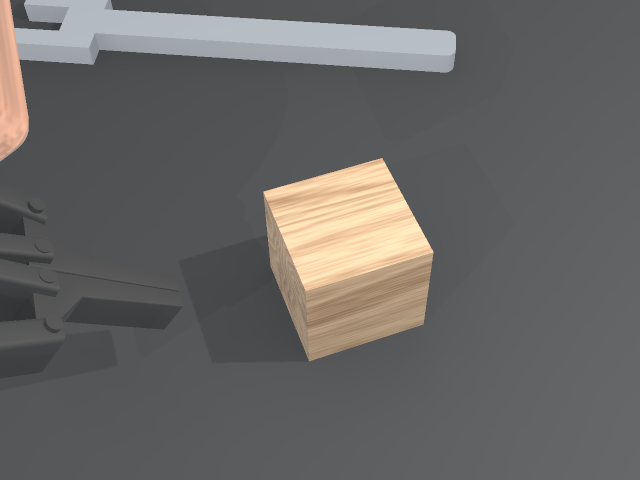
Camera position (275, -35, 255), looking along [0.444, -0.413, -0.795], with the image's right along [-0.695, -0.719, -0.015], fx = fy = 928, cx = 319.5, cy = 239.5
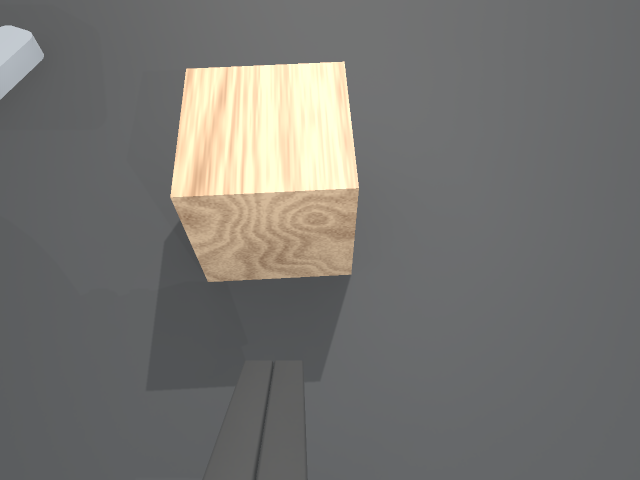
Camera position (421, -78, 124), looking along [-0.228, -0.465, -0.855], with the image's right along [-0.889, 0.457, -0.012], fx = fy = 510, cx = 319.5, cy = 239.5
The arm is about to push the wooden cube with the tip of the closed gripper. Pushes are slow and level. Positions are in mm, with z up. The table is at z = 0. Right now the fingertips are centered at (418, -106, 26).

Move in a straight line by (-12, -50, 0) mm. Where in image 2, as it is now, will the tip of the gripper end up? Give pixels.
(234, 179)

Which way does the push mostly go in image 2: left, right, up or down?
up

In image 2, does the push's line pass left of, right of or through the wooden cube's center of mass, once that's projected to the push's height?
Left of it

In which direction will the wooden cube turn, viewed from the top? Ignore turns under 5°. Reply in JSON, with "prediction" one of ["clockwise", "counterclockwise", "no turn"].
{"prediction": "clockwise"}
